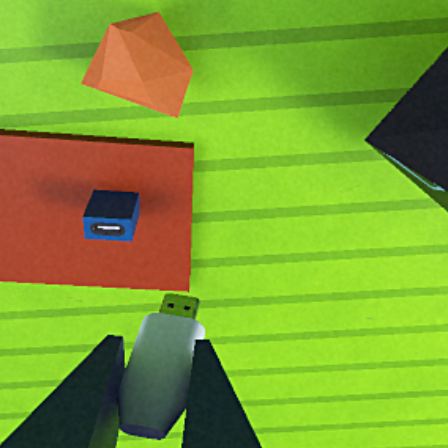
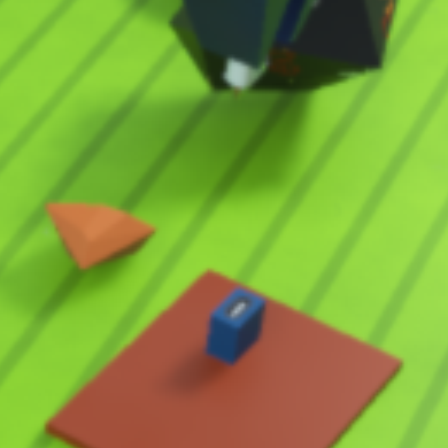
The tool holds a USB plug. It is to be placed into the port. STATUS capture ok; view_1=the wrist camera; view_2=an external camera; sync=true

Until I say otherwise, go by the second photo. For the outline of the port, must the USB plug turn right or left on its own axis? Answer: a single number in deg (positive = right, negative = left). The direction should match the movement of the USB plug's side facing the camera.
0
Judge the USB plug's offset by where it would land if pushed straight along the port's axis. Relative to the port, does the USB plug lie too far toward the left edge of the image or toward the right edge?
It lies too far toward the left edge.
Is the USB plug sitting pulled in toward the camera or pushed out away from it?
Pushed out away from the camera, 35.2 mm.
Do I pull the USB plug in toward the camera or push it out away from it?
Pull it in toward the camera, 35.2 mm.
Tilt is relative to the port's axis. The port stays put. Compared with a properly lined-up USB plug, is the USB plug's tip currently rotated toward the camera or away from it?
The tip is rotated 10° away from the camera.
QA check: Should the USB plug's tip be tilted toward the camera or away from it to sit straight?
The tip should be tilted 10° toward the camera.
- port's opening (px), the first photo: [107, 229]
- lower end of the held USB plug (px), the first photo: [182, 297]
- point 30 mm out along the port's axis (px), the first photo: [82, 302]
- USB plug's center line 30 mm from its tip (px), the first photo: [142, 431]
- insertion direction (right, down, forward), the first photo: [-0.01, -0.53, 0.85]
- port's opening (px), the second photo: [238, 307]
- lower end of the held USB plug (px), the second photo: [241, 90]
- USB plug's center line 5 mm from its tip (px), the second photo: [244, 77]
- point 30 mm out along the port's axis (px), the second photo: [251, 221]
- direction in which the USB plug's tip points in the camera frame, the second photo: [-0.09, 0.63, 0.77]
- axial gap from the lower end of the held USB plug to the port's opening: 46.8 mm
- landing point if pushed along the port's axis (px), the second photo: [222, 225]
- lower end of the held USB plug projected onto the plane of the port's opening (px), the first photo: [200, 177]
